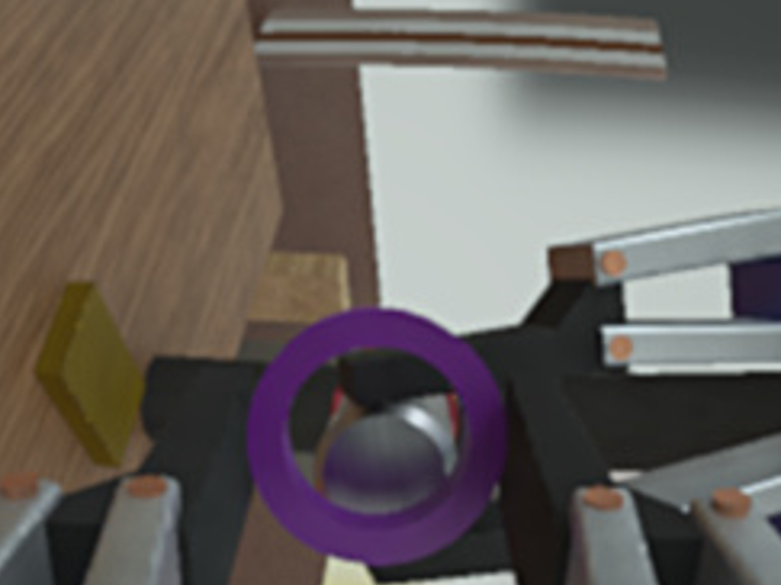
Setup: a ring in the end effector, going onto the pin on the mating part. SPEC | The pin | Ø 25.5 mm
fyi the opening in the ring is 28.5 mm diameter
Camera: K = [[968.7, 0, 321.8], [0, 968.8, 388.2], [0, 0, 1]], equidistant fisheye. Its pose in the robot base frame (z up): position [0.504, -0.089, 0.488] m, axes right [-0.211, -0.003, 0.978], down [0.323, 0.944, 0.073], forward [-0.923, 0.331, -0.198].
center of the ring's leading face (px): [375, 428]
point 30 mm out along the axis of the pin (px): [376, 525]
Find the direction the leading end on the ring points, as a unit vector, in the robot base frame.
[-0.96, 0.21, -0.17]
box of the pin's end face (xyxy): [323, 415, 446, 534]
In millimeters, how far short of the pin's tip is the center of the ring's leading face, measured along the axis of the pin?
Can't tell exactly when looking along the axis: about 0 to 16 mm. A look from the side would help.
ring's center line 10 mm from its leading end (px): [377, 439]
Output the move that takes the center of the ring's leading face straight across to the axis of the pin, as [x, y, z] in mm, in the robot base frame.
[1.7, 10.1, 1.6]
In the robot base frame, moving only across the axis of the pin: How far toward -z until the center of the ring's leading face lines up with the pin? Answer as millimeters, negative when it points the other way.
-1.6
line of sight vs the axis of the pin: 14 degrees
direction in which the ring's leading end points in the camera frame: [0.03, -0.13, 0.99]
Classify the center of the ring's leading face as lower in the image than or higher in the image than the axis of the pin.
higher
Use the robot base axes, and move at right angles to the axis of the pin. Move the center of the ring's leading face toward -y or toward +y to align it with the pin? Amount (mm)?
10.1 mm +y
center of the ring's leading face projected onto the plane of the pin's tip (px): [378, 417]
